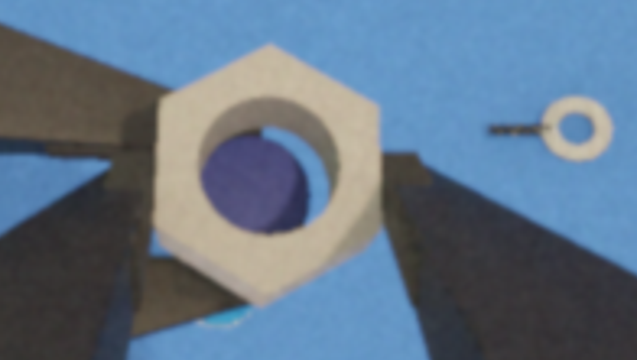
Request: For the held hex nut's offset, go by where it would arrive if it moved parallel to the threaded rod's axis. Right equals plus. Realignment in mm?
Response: -1.7 mm
